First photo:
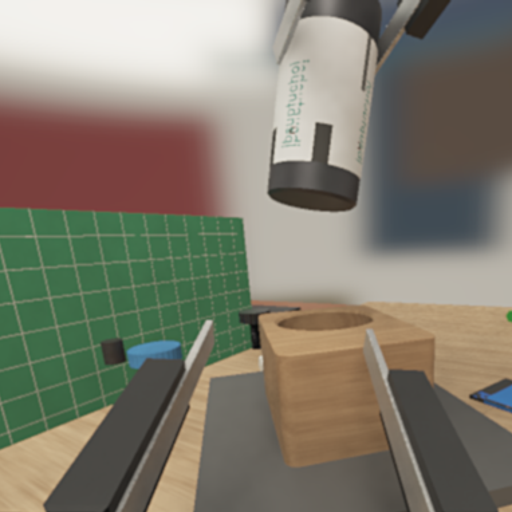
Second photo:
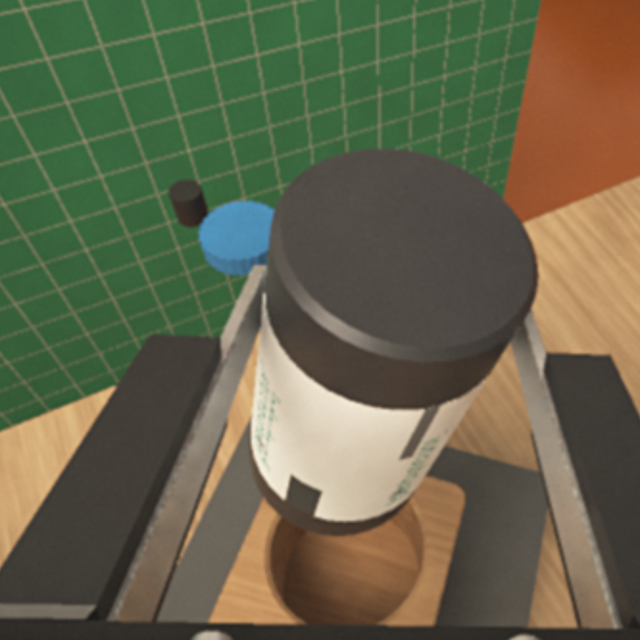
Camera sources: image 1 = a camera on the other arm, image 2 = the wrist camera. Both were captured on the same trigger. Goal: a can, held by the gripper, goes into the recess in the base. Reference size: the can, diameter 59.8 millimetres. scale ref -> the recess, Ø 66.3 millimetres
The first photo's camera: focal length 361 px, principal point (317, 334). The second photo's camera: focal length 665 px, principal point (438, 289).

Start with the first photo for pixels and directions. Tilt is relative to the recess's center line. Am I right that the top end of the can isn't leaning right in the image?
No
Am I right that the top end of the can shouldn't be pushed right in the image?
Yes
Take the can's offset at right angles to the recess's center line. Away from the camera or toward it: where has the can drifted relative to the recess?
Away from it
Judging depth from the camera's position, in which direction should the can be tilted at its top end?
Toward the camera's position
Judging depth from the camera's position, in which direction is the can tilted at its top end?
Away from the camera's position
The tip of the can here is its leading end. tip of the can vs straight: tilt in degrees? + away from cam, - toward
-5°
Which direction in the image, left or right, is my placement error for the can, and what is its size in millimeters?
Left, 5.0 mm
